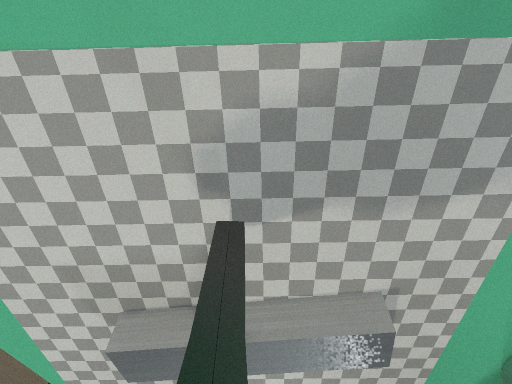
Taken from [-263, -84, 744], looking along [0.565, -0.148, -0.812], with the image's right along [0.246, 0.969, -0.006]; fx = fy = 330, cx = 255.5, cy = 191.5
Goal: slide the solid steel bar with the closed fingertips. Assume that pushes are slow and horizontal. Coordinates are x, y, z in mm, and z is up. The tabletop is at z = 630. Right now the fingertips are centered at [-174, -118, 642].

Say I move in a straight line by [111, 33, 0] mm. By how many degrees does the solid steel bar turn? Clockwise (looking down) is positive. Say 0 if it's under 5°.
33
